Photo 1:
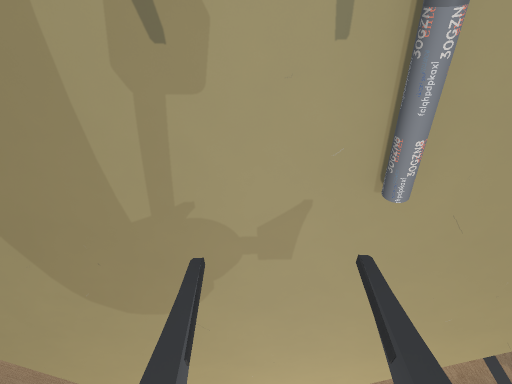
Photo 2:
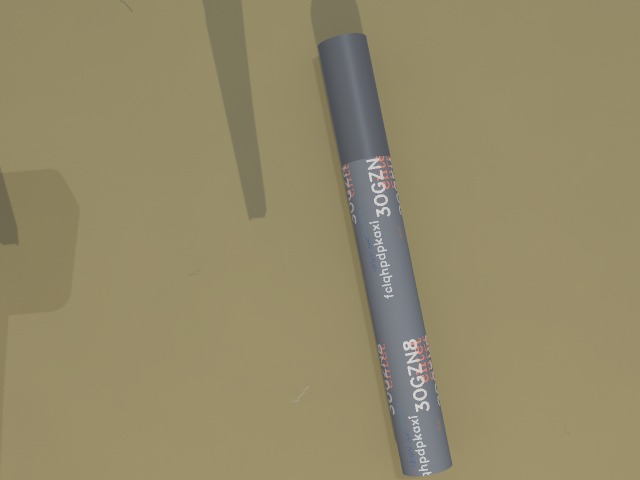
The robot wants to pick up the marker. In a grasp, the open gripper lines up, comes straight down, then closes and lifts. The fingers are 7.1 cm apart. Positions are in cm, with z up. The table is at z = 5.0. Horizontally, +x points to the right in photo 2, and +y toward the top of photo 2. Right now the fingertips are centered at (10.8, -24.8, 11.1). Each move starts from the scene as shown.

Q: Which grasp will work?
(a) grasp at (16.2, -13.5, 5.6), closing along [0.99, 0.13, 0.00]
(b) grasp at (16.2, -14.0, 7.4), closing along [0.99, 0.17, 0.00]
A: (a)

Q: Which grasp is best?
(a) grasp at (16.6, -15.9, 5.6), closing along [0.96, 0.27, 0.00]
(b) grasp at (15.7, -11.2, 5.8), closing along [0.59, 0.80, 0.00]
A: (a)
